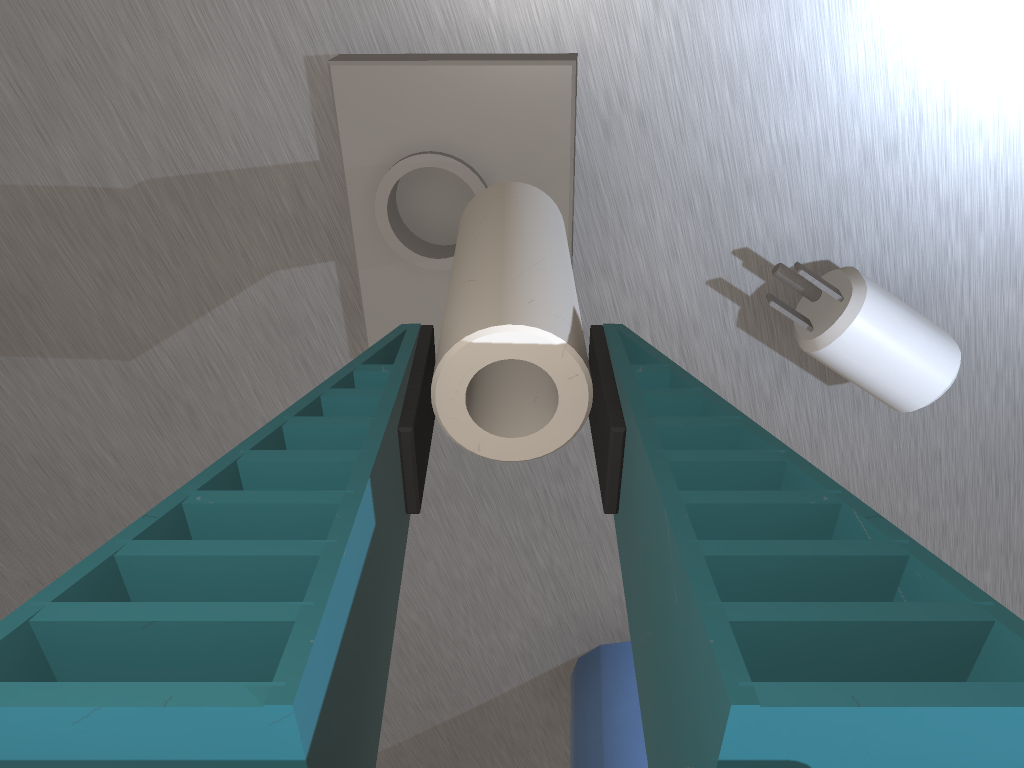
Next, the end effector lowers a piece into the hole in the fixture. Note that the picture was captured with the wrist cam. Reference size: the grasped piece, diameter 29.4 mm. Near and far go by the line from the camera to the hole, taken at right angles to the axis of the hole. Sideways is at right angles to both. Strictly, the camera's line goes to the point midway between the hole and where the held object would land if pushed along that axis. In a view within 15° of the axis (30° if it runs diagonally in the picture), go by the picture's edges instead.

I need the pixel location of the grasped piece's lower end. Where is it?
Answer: (511, 234)
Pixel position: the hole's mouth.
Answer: (433, 214)
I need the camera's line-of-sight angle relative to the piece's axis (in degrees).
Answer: 20 degrees
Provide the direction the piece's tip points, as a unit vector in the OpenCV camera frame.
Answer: [0.00, -0.52, 0.85]
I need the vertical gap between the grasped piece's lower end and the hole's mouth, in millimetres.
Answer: 30 mm
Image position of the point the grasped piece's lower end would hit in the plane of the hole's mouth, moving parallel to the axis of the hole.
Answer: (522, 199)
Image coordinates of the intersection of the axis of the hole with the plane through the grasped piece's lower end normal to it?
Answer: (413, 249)
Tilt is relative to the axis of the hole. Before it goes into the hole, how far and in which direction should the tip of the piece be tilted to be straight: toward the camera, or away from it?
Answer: 3° toward the camera
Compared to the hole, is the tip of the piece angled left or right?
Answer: Left.
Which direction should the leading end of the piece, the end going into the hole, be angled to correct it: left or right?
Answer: right
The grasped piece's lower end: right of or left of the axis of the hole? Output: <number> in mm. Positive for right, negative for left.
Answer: 23
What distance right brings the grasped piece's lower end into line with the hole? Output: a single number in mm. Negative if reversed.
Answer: -23
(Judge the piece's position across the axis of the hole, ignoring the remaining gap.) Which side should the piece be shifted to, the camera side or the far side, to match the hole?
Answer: The far side, 17 mm.
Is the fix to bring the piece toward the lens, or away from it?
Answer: Away from the lens, 17 mm.
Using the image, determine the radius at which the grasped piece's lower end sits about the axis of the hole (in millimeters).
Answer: 29 mm
